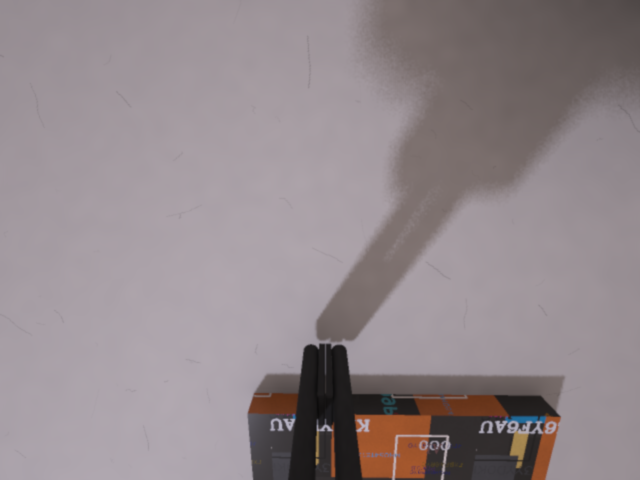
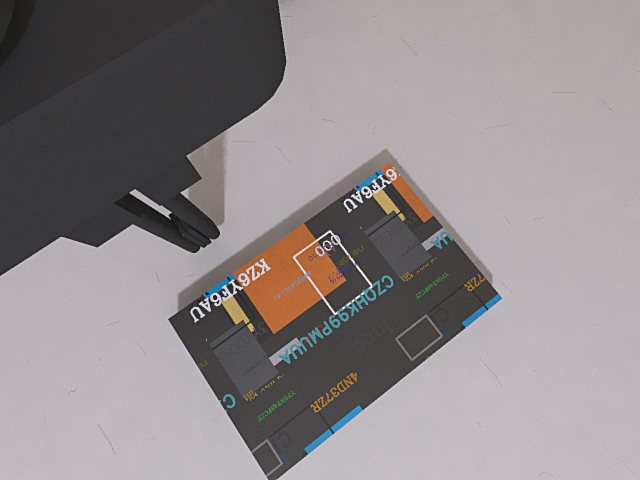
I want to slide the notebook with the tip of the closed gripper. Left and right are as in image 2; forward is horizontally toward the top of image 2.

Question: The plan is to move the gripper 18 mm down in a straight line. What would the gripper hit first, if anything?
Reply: The table
